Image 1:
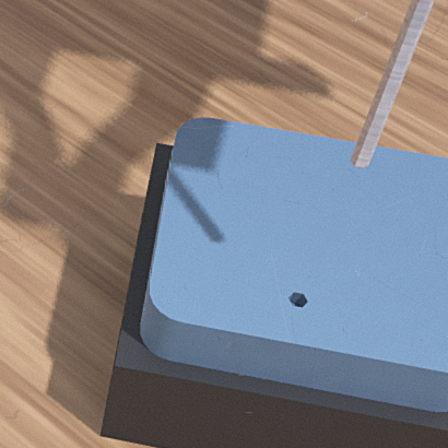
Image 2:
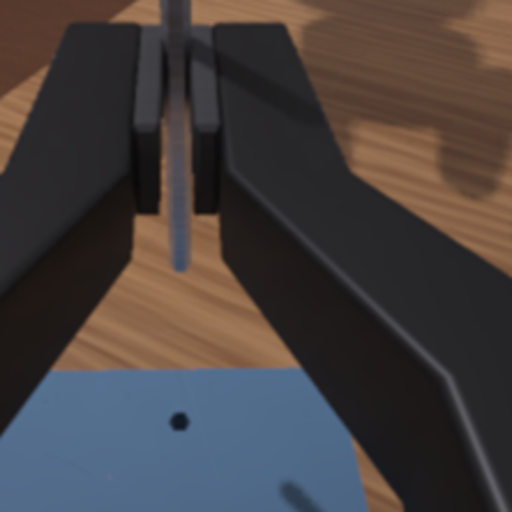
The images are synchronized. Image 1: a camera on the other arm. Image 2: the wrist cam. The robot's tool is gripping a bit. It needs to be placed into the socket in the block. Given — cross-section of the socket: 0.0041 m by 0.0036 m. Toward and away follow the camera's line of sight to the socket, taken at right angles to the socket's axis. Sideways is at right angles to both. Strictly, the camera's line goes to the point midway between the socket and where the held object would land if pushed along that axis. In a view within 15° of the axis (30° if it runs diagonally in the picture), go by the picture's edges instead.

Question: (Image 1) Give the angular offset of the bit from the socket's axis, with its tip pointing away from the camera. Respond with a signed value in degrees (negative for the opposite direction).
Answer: -14
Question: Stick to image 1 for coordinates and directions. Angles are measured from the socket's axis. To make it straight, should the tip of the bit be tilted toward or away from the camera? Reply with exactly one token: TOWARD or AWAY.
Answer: AWAY
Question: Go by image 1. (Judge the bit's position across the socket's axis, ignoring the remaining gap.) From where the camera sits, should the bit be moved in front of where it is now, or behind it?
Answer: in front
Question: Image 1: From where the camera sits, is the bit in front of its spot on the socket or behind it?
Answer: behind
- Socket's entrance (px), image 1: (298, 299)
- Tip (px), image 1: (359, 163)
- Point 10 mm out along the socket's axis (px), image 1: (311, 271)
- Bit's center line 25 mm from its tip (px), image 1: (410, 31)
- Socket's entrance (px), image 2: (179, 421)
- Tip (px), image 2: (180, 264)
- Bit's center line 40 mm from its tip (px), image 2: (176, 83)
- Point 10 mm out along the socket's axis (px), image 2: (179, 387)
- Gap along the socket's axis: 41 mm
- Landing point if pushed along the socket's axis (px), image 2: (179, 426)
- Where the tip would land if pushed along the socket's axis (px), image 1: (298, 296)
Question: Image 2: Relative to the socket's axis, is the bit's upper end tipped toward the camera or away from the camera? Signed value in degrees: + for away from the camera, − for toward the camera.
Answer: -14
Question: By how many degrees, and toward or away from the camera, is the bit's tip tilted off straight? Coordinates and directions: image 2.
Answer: 14 degrees, away from the camera.
